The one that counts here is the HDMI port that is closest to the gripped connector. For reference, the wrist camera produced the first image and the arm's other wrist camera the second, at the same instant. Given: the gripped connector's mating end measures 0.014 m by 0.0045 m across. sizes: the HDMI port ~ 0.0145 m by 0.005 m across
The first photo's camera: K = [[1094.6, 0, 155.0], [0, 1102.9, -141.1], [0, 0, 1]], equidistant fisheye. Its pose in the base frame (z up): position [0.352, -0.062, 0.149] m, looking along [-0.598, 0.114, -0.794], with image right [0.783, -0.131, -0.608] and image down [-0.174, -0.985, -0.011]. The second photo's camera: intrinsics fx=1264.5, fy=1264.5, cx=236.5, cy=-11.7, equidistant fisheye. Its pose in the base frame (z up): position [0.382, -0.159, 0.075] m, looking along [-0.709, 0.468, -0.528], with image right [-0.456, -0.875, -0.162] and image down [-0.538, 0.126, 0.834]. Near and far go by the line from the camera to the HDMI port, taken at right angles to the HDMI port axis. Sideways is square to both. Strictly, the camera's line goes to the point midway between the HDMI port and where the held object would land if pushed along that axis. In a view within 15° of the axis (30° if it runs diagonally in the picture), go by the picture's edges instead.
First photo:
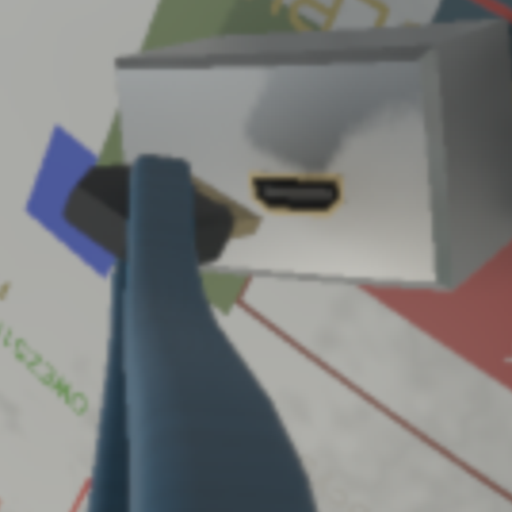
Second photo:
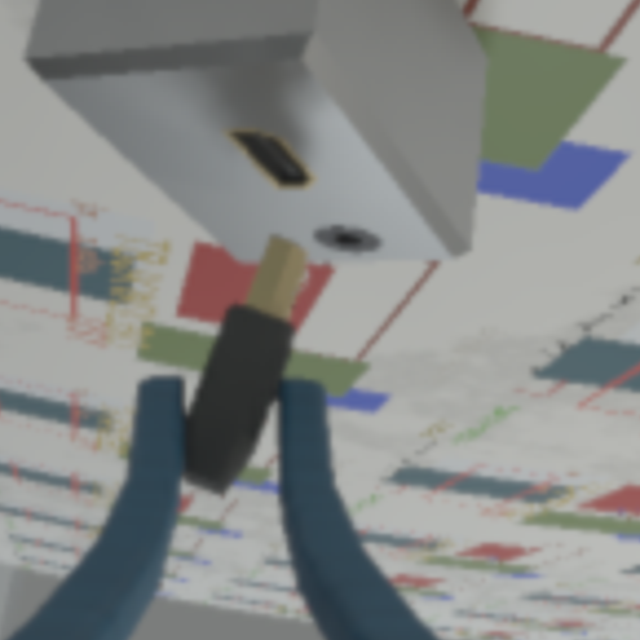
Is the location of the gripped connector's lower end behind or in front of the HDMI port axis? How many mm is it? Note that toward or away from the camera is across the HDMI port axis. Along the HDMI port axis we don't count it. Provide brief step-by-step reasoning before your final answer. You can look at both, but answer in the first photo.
The first photo: tip at [219, 207], HDMI port at [295, 194]
The second photo: tip at [287, 258], HDMI port at [275, 160]
Let g be the gap along the axis, d the offset away from the first photo's camera, and s the offset downward in the first photo
s ≈ -2.8 mm
In the first photo it looks 10.5 mm out along the axis: 0.56 g + 0.83 d + 0.01 s = 10.5
In the second photo it looks 11.0 mm out along the axis: 0.91 g + 0.26 d - 0.32 s = 11.0
Solving: g = 9.3 mm, d = 6.4 mm
Answer: Behind, 6.4 mm
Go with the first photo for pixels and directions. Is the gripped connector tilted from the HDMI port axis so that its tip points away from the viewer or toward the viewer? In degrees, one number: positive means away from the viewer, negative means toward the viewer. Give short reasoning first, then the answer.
If it were straight, the gripped connector would be seen about 38° from end-on
It's seen about 32° from end-on
Its back end leans 38 - 32 = 6° toward the viewer, so its tip points away from the viewer
Answer: +6
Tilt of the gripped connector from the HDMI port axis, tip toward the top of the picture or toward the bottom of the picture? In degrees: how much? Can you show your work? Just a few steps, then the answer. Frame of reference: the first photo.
Tip at [219, 207]
20 mm back along its center line: [134, 217]
If it were straight, that would be at [130, 245]
The difference has a component of 23.6 px toward the top of the picture
At about 7.85 px/mm, that's 23.6 / 7.85 = 3.0 mm
Its back end leans asin(3.0 / 20) = 9° that way, so its tip points toward the bottom of the picture
Answer: Down, 9 degrees
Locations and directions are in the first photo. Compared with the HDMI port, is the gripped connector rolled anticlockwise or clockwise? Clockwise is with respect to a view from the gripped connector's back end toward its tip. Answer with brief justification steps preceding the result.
Across its tip, its midline runs from [213, 221] to [225, 193]
Matched to the HDMI port, that would run from [219, 223] to [219, 191]
So it's rolled about 26° clockwise
Answer: Clockwise
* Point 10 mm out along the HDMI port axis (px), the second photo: [261, 241]
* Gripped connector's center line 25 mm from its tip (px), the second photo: [212, 459]
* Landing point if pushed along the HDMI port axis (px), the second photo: [299, 186]
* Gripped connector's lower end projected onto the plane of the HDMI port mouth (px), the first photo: [254, 192]
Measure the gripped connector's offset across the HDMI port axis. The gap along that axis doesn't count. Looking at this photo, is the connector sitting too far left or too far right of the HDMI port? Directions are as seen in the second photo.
It's sitting too far right.
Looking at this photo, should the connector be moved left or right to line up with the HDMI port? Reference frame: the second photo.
It should be moved left.
